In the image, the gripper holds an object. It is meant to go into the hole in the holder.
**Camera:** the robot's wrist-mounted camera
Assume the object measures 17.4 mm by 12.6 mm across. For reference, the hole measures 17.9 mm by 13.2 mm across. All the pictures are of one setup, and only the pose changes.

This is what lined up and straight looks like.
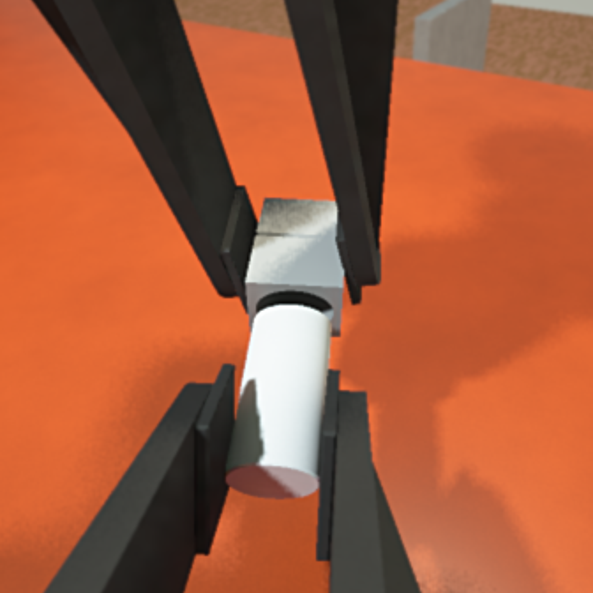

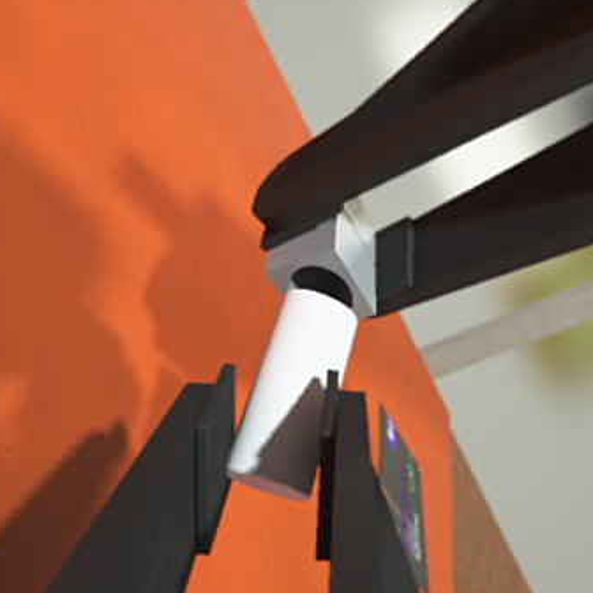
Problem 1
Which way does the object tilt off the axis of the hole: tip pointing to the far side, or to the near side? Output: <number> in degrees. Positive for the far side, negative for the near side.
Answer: -17

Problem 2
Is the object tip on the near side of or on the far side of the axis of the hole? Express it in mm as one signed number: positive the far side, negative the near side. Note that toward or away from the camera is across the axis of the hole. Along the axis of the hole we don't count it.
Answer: -0.1

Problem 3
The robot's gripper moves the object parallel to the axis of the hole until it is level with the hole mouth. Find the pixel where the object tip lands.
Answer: (321, 293)

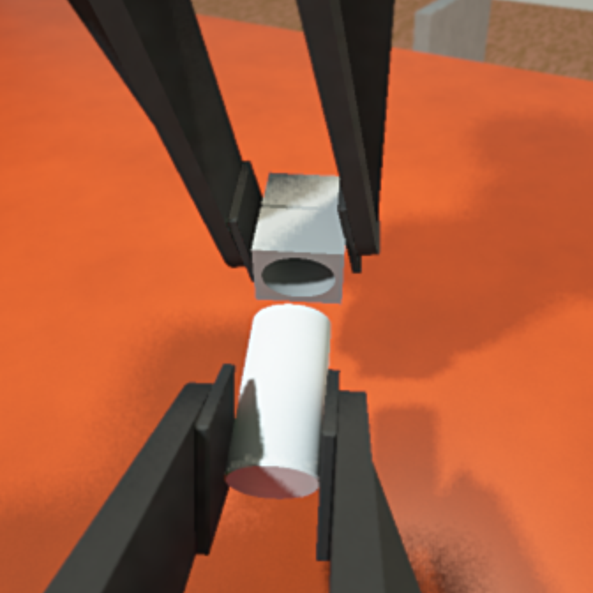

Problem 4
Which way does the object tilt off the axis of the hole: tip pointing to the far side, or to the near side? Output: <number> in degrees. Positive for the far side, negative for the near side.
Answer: 0

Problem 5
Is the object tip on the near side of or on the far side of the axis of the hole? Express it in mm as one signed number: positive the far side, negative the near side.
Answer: 0.2

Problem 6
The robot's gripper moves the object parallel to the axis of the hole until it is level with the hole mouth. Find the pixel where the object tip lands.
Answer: (298, 278)

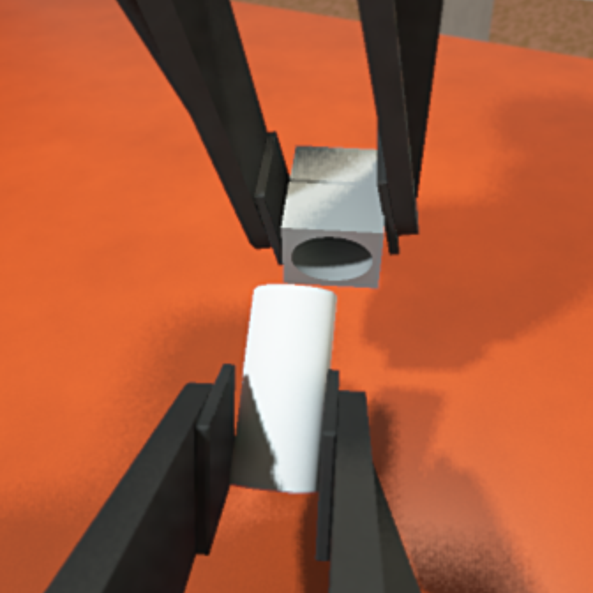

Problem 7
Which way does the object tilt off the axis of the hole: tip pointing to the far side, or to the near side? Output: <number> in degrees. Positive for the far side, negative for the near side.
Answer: -31

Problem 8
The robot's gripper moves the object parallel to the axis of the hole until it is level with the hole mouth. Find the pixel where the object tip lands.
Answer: (300, 257)
